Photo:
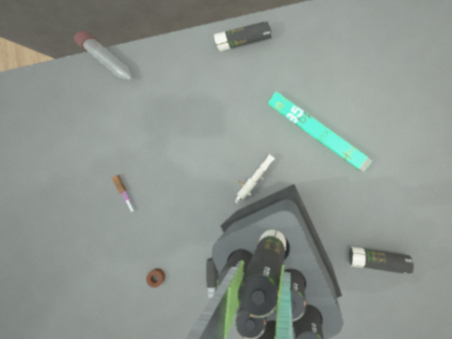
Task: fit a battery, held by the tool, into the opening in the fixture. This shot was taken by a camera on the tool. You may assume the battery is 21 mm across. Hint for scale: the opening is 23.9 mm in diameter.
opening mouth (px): (275, 248)
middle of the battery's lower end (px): (272, 242)
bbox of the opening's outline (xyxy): [260, 233, 290, 263]
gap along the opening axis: 1.9 mm
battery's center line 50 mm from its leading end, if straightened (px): (263, 275)
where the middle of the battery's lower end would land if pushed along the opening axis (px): (272, 242)

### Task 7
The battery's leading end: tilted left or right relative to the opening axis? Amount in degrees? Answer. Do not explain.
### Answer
0 degrees

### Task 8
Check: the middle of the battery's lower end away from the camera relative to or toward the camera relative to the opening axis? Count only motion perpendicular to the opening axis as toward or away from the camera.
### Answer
toward

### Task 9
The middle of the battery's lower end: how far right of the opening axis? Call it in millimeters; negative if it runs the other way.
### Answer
-3.0

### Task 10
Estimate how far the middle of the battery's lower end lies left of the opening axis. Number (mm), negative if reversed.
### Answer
3.0
